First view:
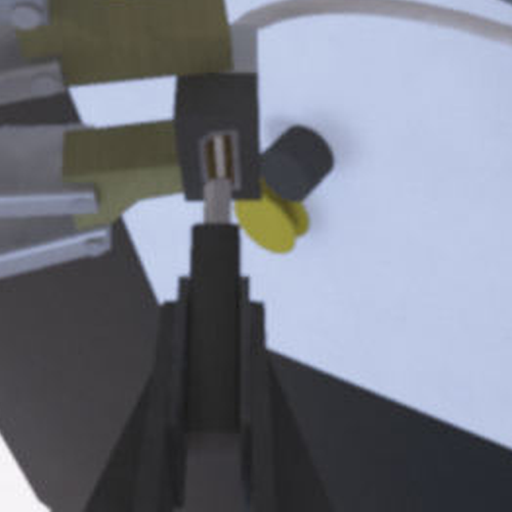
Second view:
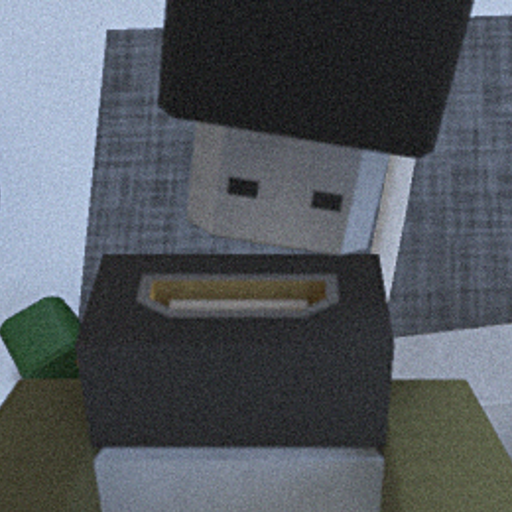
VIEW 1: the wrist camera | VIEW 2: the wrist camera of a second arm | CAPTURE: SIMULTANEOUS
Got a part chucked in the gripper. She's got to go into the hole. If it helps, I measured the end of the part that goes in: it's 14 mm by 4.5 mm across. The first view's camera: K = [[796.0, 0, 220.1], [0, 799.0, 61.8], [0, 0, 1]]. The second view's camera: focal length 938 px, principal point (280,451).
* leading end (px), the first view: (218,197)

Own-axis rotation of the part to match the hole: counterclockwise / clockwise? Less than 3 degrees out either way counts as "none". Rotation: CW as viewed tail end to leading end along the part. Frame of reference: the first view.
none
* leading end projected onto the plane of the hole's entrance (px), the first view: (219,172)
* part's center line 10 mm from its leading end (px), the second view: (299,105)

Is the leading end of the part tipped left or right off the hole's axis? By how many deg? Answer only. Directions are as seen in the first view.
0 degrees
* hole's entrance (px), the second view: (238,295)

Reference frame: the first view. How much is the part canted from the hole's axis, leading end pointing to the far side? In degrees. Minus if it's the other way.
-9
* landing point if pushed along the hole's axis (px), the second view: (277,297)
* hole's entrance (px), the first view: (219,161)
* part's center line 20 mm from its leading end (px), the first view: (216,310)
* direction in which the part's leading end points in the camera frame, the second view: [-0.16, 0.76, 0.63]

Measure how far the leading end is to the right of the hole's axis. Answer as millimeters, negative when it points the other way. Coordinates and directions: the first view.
-0.1
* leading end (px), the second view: (276,234)

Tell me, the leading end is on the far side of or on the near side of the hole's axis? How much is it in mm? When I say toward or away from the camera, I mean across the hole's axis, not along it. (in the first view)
far side, 3.2 mm

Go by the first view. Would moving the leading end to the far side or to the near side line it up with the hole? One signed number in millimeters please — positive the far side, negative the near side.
-3.2
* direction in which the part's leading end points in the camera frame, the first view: [0.02, -0.80, 0.60]

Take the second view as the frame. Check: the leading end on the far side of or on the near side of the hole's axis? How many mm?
near side, 0.4 mm
